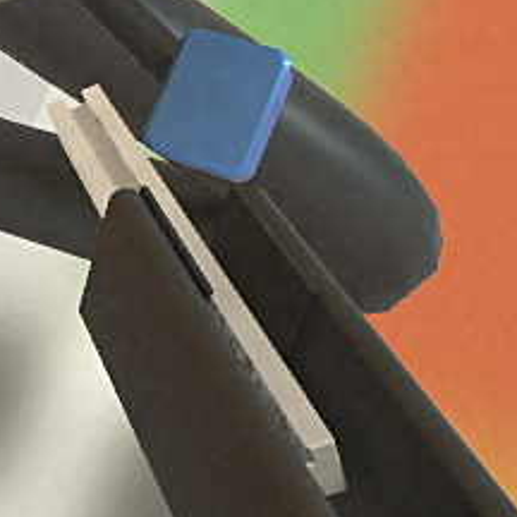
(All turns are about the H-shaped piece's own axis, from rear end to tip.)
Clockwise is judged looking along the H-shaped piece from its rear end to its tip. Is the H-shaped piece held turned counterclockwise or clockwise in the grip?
counterclockwise
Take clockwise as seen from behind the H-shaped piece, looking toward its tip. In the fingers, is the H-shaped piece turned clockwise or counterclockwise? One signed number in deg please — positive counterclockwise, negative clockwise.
+27
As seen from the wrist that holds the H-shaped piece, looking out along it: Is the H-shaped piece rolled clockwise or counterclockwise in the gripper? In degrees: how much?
counterclockwise, 27 degrees
